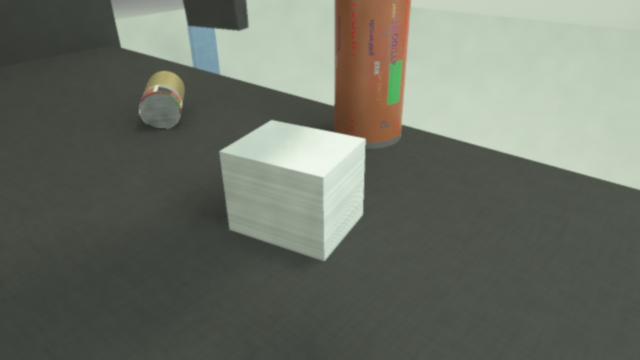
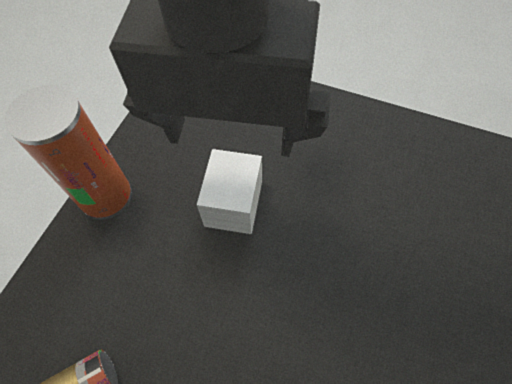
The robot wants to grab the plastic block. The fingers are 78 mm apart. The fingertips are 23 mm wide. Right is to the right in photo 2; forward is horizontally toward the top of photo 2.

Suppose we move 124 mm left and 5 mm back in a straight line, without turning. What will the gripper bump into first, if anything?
The can
